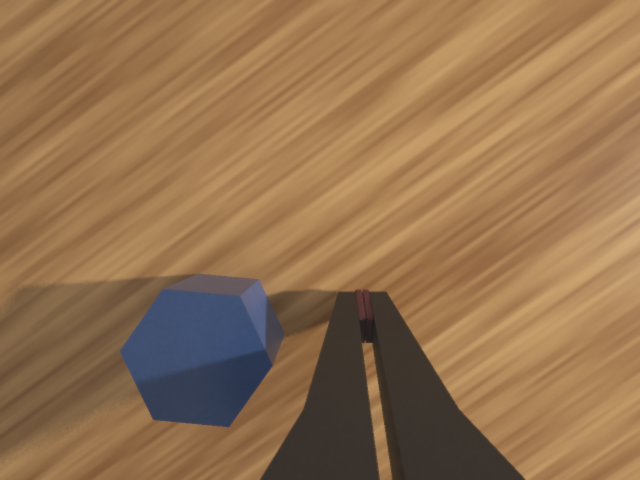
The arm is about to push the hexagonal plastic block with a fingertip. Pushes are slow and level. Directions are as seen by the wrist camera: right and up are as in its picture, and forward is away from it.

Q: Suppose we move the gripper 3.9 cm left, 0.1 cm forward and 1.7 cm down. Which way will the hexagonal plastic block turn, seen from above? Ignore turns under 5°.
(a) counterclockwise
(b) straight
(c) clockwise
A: c

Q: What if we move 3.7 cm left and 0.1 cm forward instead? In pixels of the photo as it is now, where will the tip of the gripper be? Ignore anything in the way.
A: (235, 300)
